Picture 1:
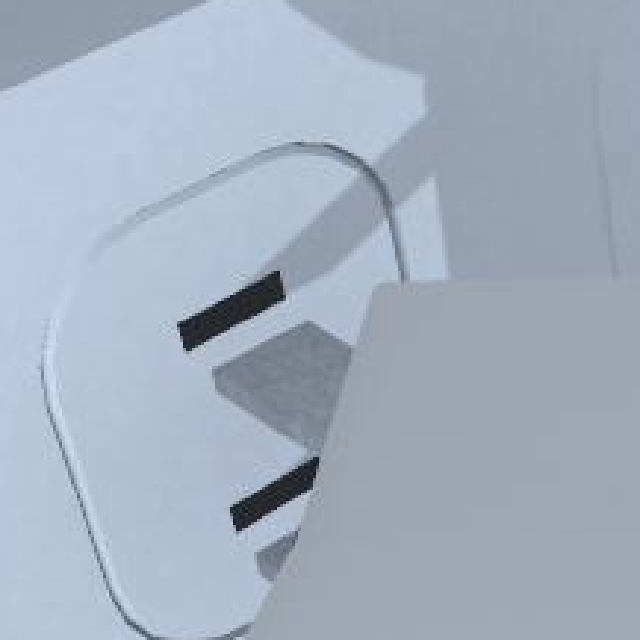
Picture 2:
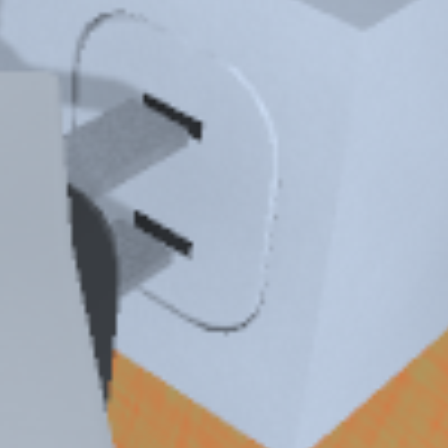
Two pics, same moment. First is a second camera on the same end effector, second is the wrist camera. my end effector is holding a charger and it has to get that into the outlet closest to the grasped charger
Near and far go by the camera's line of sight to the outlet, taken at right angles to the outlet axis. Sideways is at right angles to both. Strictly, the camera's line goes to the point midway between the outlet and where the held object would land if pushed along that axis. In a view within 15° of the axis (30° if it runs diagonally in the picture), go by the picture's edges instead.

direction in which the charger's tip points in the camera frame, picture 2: [0.69, -0.43, 0.58]
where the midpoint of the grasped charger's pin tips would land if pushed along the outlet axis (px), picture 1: [250, 429]
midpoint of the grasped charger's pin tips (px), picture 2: [155, 180]
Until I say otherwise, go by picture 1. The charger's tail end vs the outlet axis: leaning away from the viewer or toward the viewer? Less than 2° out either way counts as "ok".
ok
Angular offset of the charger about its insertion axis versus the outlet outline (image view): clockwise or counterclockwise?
clockwise
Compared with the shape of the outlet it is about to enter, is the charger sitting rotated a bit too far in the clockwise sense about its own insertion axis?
Yes
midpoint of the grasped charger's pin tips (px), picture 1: [278, 447]
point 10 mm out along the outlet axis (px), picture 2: [88, 226]
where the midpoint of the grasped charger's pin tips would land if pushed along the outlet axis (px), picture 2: [175, 168]
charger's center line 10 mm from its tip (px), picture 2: [74, 229]
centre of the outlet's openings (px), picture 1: [257, 404]
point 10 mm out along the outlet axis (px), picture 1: [369, 474]
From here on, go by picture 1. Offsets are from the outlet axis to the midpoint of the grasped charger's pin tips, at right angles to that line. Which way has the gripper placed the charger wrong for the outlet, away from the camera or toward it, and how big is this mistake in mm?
Away from the camera, 0.6 mm.
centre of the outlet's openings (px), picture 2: [167, 177]
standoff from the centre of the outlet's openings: 2.5 mm
